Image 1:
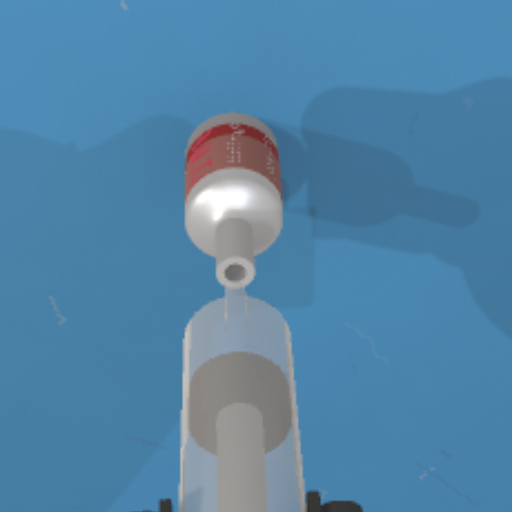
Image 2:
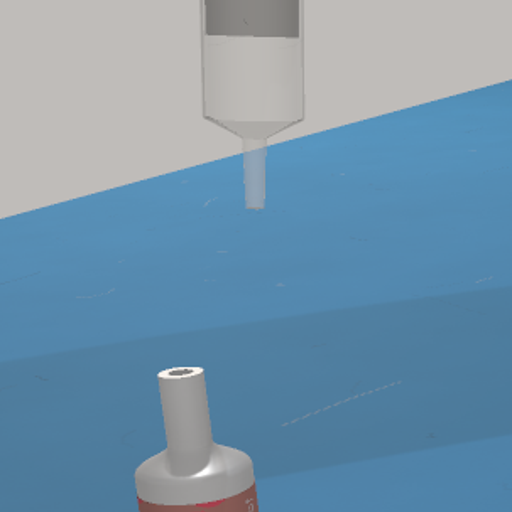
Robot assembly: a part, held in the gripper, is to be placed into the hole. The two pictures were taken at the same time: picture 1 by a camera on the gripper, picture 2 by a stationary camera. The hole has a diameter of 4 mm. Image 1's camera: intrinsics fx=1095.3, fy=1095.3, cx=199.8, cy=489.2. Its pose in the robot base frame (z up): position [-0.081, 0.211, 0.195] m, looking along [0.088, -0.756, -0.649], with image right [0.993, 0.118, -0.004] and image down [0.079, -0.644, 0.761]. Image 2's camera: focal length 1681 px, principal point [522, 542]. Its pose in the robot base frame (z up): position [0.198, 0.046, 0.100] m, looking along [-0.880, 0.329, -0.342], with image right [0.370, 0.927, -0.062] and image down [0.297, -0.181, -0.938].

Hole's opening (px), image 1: [235, 272]
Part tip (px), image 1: [235, 289]
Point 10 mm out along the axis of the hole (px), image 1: [236, 309]
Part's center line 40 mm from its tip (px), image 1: [240, 462]
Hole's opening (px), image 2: [180, 372]
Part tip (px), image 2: [255, 208]
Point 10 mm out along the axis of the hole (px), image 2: [172, 309]
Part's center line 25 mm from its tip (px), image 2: [252, 41]
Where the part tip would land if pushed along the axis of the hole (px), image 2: [272, 355]
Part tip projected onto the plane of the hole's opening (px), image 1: [233, 199]
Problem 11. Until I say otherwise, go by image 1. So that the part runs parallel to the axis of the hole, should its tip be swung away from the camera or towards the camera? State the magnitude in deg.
Towards, 6 degrees
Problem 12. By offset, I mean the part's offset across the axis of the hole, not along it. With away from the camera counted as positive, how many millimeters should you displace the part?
15.5 mm
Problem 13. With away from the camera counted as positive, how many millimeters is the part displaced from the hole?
-15.5 mm
